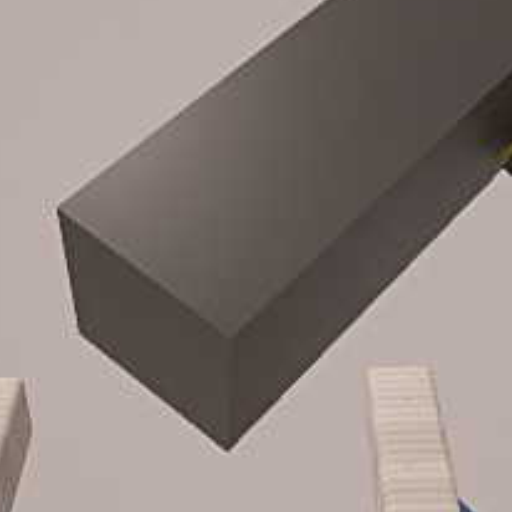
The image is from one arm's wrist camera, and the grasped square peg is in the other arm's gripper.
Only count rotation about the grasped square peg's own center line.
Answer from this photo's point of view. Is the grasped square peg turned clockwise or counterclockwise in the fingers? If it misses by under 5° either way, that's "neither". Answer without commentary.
Counterclockwise
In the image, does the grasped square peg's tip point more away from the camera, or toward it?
Toward
